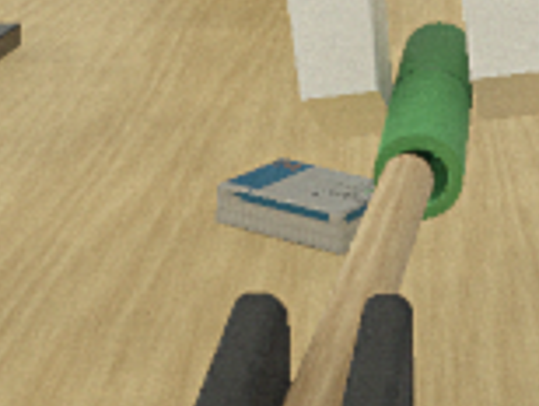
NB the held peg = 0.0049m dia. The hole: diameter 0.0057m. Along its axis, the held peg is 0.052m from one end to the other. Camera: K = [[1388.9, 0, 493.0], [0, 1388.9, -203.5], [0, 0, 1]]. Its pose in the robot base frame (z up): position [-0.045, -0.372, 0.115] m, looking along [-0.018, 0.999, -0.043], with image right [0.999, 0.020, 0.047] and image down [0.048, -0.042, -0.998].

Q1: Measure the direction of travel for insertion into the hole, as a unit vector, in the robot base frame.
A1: [0.00, 0.99, 0.14]

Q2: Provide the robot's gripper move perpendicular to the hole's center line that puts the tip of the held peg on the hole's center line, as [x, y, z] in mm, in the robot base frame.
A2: [0.7, 0.2, -1.6]

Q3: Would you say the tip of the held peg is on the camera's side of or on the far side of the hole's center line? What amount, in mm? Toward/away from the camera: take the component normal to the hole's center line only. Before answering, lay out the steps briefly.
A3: Tip at (407, 179), hole at (418, 177)
Gap along the axis ≈ 3.9 mm
Pushed straight in, it lands at (411, 161)
Its miss has a component of 14.2 px towards the camera
Scale that way ≈ 9.68 px/mm
Offset = 14.2 / 9.68 = 1.5 mm
Answer: 1.5 mm to the camera's side

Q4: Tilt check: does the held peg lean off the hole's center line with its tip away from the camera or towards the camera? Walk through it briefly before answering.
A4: Tip at (407, 179)
30 mm back along its center line: (349, 335)
If it were straight, that would be at (371, 366)
The difference has a component of 25.4 px towards the camera
At about 12.57 px/mm, that's 25.4 / 12.57 = 2.0 mm
Its back end leans asin(2.0 / 30) = 4° that way, so its tip points away from the camera
Answer: Away

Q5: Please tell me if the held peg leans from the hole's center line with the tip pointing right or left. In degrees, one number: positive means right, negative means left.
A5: 4

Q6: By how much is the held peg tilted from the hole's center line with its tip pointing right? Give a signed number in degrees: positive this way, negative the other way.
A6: 4

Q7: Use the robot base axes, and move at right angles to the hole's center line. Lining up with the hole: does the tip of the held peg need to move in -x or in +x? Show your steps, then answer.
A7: Move right ≈ 0.9 mm, along [0.99, 0.02, -0.14]
Move away from the camera ≈ 1.5 mm, along [-0.14, 0.14, -0.98]
x: 0.9 × 0.99 + 1.5 × -0.14 = 0.7 mm
Answer: +x

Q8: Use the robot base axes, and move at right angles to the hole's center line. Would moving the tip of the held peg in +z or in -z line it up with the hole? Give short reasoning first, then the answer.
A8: Move right ≈ 0.9 mm, along [0.99, 0.02, -0.14]
Move away from the camera ≈ 1.5 mm, along [-0.14, 0.14, -0.98]
z: 0.9 × -0.14 + 1.5 × -0.98 = -1.6 mm
Answer: -z
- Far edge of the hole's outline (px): (413, 204)
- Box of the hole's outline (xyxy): [388, 149, 447, 204]
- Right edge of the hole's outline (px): (447, 182)
